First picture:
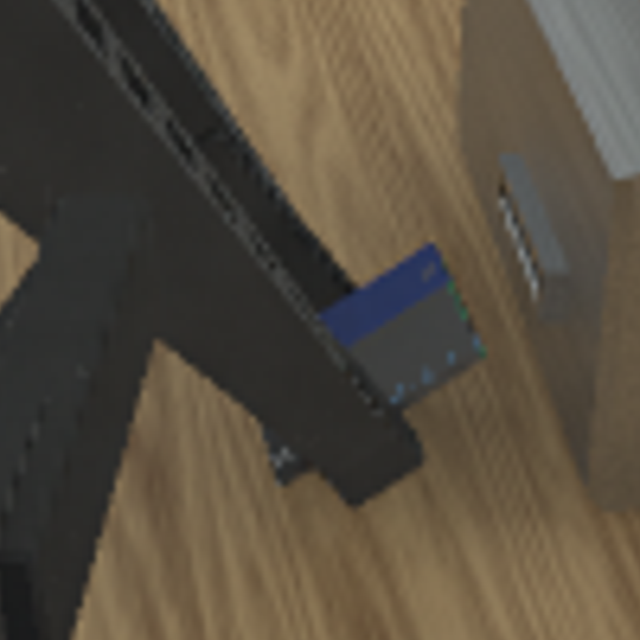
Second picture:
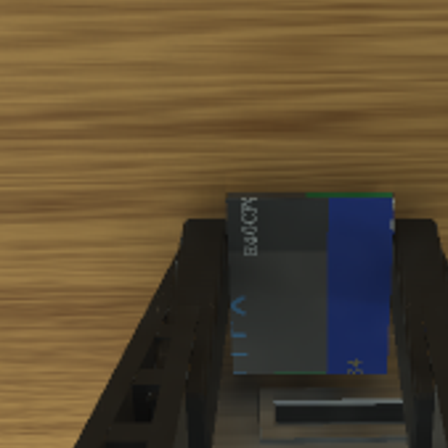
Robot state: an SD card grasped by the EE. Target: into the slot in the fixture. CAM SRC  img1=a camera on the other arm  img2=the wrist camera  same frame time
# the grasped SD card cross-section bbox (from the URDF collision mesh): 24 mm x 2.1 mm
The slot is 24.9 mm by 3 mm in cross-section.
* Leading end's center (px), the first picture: (459, 297)
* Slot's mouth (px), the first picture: (518, 236)
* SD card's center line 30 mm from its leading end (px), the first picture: (273, 417)
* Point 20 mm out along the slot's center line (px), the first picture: (375, 246)
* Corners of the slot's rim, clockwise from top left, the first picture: (500, 180), (539, 278), (537, 296), (499, 197)
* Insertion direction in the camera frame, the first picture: [0.97, -0.05, 0.22]
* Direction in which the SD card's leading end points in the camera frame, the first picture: [0.84, -0.54, -0.02]
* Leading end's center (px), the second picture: (310, 370)
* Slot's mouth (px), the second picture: (351, 412)
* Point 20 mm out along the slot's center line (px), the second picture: (368, 374)
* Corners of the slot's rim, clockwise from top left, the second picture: (276, 404), (425, 402), (427, 420), (276, 422)
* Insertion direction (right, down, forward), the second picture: [-0.09, 0.51, 0.86]
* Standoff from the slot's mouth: 9.6 mm
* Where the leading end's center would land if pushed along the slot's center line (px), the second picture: (305, 388)
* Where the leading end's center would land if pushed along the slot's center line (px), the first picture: (528, 291)
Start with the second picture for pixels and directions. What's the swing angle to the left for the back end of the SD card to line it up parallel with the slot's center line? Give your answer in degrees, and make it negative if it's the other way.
-15
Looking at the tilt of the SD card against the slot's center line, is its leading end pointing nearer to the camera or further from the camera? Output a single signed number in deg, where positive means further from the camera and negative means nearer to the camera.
-30
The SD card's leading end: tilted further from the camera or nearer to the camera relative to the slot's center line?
Nearer
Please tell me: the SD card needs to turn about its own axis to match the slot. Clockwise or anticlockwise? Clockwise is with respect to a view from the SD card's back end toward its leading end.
Anticlockwise
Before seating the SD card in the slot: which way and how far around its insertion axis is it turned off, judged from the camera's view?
clockwise 4°
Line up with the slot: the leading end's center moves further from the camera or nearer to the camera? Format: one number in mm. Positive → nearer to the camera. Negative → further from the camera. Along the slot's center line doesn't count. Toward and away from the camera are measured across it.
+0.9
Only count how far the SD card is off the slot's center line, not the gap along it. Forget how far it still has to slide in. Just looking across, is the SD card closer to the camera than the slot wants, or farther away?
farther away
